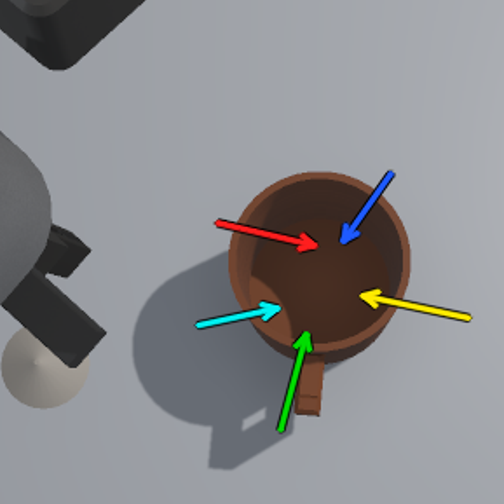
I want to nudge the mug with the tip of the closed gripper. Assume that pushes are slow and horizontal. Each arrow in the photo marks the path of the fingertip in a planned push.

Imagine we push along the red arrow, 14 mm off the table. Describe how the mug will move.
It slides, and turns clockwise by about 30° (seen from above).
